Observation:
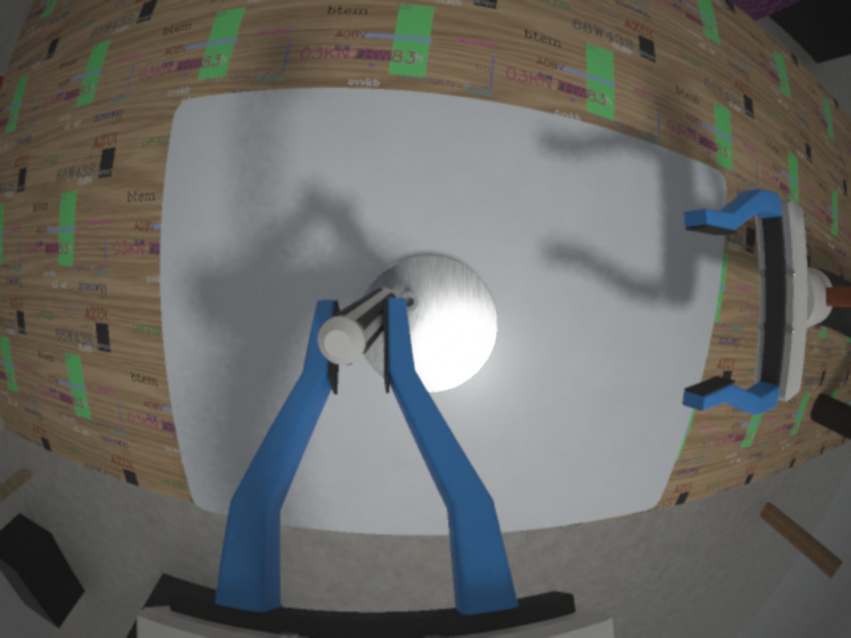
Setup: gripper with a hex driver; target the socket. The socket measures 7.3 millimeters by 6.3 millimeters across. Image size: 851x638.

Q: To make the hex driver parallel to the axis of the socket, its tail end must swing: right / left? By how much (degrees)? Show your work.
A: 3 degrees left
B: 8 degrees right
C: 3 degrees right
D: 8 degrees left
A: Leading end at (399, 289)
50 mm back along its center line: (385, 301)
If it were straight, that would be at (401, 301)
The difference has a component of 15.1 px left
At about 2.07 px/mm, that's 15.1 / 2.07 = 7.3 mm
Its tail end leans asin(7.3 / 50) = 8° that way, so its leading end points right
Final answer: B
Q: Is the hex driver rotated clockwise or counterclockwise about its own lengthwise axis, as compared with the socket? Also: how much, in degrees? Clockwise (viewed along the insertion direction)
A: Can't tell exactly from this view: probably between 5 degrees clockwise and 26 degrees counterclockwise. I'd look again from closer, or from another side.
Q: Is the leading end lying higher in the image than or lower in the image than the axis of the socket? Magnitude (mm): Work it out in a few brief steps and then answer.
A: Leading end at (399, 289), socket at (409, 301)
Gap along the axis ≈ 10.9 mm
Pushed straight in, it lands at (399, 287)
Its miss has a component of 14.9 px up in the image
Scale that way ≈ 1.53 px/mm
Offset = 14.9 / 1.53 = 9.7 mm
Final answer: 9.7 mm higher
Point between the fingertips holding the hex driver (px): (362, 309)
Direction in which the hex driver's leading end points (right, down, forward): [0.07, -0.20, 0.98]
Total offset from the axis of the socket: 11.5 mm
